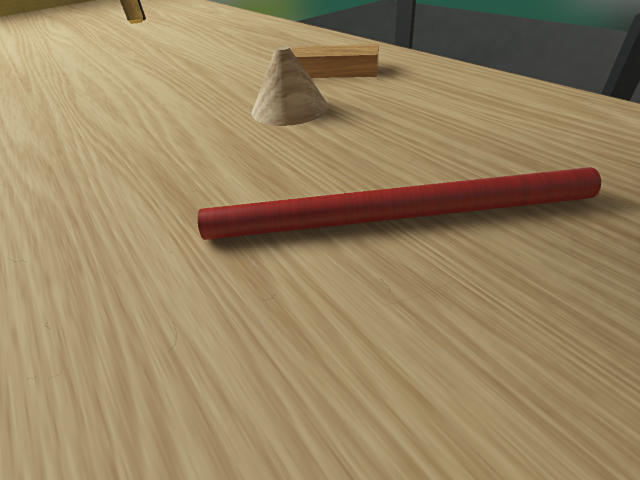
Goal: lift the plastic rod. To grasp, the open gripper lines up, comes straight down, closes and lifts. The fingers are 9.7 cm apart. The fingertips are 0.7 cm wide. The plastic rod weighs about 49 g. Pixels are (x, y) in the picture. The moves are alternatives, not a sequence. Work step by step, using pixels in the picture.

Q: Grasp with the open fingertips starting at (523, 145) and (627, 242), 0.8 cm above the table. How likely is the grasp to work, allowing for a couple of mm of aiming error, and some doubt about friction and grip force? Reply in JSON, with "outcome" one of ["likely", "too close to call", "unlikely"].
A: Way in: clear.
The fingers overlap it by 1.0 cm from their tips.
Width at the pads: 1.7 cm
Once gripped, the pads press on it head-on.
Weight: about 49 g
Center of mass: (397, 203), 9.8 cm horizontally from the middle of where it's gripped
The pads can hold that.
Answer: {"outcome": "likely"}

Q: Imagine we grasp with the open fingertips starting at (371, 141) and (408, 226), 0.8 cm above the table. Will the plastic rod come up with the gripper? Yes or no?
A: Way in: clear.
The fingers overlap it by 1.0 cm from their tips.
Width at the pads: 1.7 cm
Once gripped, the pads press on it head-on.
Weight: about 49 g
Center of mass: (397, 203), 0.1 cm horizontally from the middle of where it's gripped
The pads can hold that.
Answer: Yes

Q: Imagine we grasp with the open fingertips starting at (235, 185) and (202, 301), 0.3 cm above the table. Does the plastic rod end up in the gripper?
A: Way in: clear.
The fingers overlap it by 1.4 cm from their tips.
Width at the pads: 1.7 cm
Once gripped, the pads press on it about 5° from head-on.
Weight: about 49 g
Center of mass: (397, 203), 10.0 cm horizontally from the middle of where it's gripped
The pads can hold that.
Answer: Yes.

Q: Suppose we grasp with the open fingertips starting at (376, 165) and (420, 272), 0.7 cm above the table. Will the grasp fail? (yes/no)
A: Way in: clear.
The fingers overlap it by 1.0 cm from their tips.
Width at the pads: 1.7 cm
Once gripped, the pads press on it head-on.
Weight: about 49 g
Center of mass: (397, 203), 0.2 cm horizontally from the middle of where it's gripped
The pads can hold that.
Answer: no

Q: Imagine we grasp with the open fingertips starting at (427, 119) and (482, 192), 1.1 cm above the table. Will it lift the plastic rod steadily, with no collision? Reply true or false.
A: Way in: a finger hits the plastic rod at (490, 182).
Answer: false
